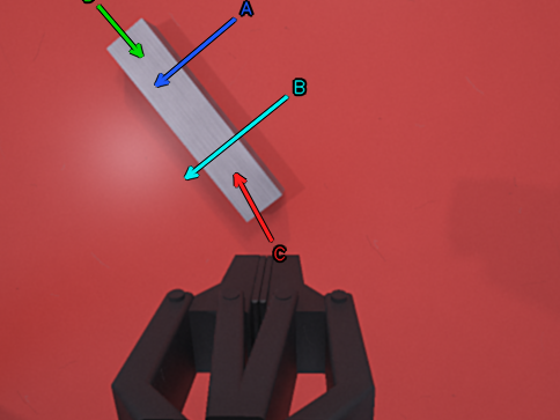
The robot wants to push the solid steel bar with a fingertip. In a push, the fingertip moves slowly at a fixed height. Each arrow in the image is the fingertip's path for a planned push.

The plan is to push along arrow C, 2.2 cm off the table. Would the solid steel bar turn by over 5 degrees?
No
